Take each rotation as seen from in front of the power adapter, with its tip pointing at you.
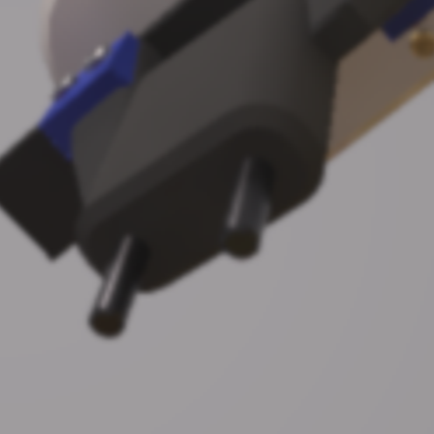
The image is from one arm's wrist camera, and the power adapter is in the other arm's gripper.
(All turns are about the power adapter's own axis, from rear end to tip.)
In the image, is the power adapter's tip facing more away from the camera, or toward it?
toward

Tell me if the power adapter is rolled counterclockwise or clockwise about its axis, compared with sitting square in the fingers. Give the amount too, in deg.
clockwise, 4°
